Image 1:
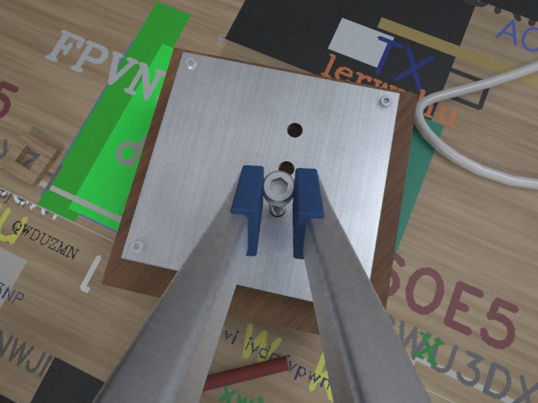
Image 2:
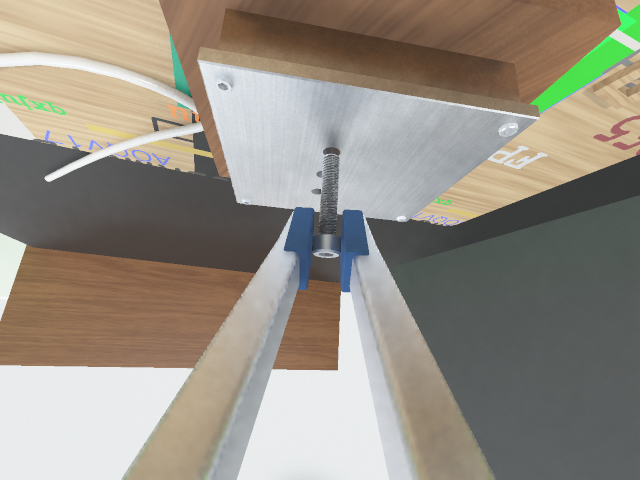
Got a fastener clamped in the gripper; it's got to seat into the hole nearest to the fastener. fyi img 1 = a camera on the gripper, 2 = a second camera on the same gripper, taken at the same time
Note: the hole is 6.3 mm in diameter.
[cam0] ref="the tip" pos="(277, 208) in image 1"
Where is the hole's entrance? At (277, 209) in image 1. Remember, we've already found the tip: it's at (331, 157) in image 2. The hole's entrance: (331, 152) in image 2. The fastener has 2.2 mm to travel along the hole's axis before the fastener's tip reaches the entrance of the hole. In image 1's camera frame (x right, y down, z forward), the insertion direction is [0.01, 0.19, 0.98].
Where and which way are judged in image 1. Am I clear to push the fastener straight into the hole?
Yes. It's lined up and straight, so push it straight in.
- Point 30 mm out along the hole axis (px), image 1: (278, 192)
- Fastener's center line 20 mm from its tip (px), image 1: (278, 197)
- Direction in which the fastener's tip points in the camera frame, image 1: [0.01, 0.19, 0.98]
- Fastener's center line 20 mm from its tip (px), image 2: (328, 211)
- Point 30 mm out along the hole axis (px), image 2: (327, 233)
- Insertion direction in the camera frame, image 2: [0.06, -0.96, 0.28]
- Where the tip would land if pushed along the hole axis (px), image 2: (331, 152)
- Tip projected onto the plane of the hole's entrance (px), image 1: (277, 209)
